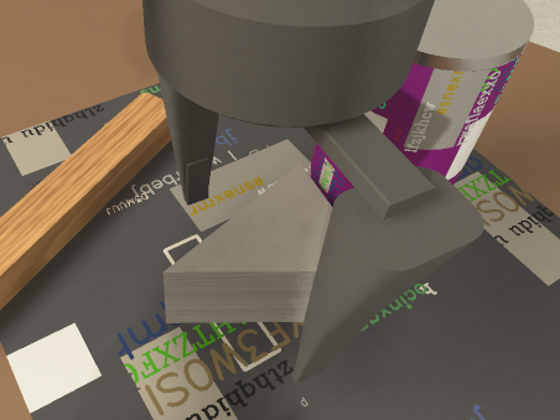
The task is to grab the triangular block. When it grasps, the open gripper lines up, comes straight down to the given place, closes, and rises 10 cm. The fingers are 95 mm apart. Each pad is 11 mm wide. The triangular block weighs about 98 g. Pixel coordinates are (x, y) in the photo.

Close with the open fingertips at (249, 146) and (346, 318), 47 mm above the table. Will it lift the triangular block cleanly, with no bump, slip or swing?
No
